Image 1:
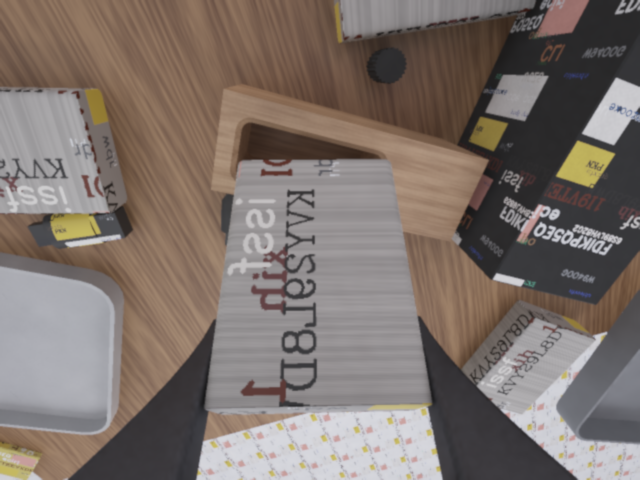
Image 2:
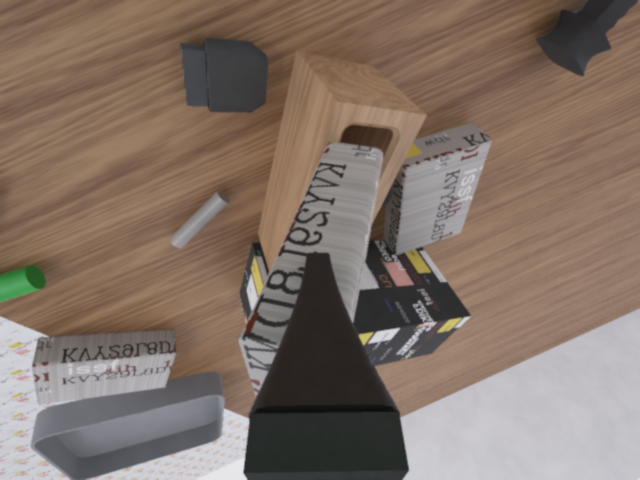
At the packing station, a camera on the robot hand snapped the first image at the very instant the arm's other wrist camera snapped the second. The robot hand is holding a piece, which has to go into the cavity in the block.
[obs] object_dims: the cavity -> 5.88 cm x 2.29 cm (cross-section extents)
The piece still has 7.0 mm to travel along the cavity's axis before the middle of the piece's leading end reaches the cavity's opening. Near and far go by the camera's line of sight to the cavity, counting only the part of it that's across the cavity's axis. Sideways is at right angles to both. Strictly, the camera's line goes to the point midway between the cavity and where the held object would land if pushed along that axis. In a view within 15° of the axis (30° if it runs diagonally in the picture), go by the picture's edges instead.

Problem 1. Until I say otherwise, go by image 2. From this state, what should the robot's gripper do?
Tilt the piece's rear end 27.1 deg to the right and 19.0 deg further from the camera, pivoting on its leading end. Roll it 15.4 deg clockwise, as seen from its rear end. Shift the piece 3.4 mm to the right. Then guide it straight in.
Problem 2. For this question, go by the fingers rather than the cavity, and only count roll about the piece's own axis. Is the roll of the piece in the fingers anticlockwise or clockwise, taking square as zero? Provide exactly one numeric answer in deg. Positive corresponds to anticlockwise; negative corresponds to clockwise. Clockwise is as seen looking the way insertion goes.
-0.5
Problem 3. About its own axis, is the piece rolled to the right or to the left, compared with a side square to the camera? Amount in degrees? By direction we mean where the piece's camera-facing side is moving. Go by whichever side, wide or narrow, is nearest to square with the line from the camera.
7.9 deg left
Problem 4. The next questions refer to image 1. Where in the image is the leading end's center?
[315, 178]
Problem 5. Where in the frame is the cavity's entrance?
[309, 167]
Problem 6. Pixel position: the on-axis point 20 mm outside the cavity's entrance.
[312, 181]
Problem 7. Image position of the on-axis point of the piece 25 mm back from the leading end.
[315, 232]
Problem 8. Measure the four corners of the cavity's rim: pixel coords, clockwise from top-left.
[242, 120], [385, 157], [368, 207], [233, 177]
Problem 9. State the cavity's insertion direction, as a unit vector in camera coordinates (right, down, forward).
[-0.07, -0.45, 0.89]
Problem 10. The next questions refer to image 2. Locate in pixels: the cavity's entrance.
[349, 191]
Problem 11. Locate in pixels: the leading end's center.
[348, 205]
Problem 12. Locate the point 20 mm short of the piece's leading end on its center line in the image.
[339, 237]
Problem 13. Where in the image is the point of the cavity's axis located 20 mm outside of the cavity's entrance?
[367, 221]
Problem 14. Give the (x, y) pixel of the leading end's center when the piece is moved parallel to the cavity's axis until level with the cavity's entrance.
[342, 195]
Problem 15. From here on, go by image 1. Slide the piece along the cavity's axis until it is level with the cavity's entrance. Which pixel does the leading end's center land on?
[314, 174]
